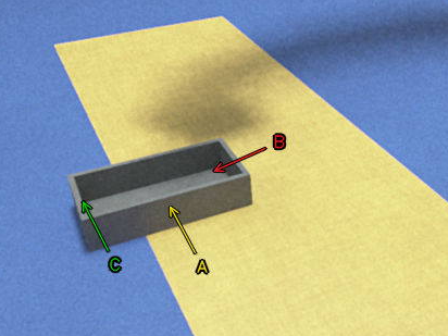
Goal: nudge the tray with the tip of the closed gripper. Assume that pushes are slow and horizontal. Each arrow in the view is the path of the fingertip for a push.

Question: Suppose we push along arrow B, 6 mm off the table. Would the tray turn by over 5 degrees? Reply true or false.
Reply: false
